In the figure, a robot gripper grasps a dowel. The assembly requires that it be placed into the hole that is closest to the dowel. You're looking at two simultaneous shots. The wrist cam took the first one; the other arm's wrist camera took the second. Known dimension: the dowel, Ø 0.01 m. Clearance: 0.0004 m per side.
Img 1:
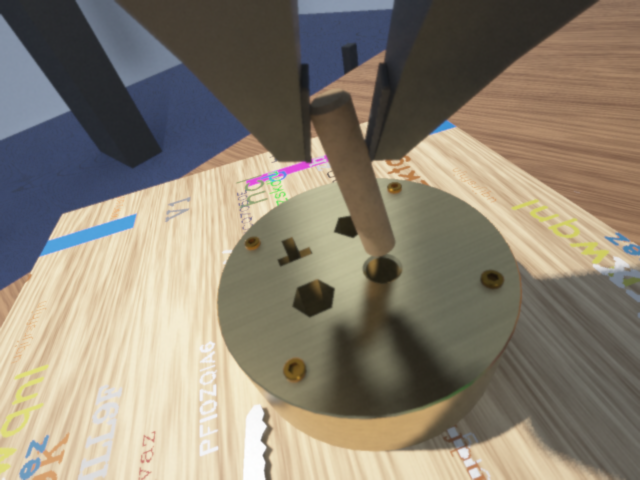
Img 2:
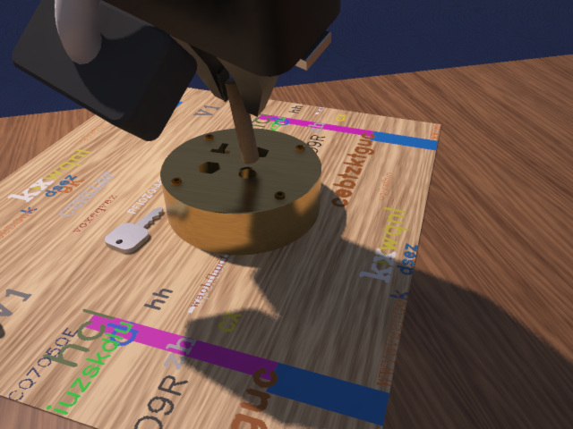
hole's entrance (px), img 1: (382, 268)
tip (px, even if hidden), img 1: (380, 246)
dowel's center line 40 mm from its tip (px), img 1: (340, 136)
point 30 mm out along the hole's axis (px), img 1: (377, 193)
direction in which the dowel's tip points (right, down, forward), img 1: [0.36, 0.67, 0.65]
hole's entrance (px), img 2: (247, 172)
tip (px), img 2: (251, 161)
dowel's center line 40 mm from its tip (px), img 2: (237, 96)
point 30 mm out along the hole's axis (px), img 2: (245, 127)
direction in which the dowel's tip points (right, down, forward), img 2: [0.15, 0.85, 0.51]
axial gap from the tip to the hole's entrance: 6.0 mm
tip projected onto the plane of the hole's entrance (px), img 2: (251, 169)
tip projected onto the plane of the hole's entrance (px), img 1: (381, 259)

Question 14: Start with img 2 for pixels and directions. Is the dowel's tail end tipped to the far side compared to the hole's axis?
yes

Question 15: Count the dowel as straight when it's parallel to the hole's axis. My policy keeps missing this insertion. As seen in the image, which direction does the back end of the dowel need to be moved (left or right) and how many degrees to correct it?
Right, 9 degrees

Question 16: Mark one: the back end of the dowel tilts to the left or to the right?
left

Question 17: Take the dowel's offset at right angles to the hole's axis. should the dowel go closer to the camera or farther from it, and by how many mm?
closer to the camera, 2.8 mm

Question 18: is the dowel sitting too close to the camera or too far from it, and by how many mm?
too far from the camera, 2.8 mm

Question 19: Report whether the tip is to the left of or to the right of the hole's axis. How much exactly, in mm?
right, 2.6 mm

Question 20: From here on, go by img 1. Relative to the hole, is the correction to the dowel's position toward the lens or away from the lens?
Toward the lens
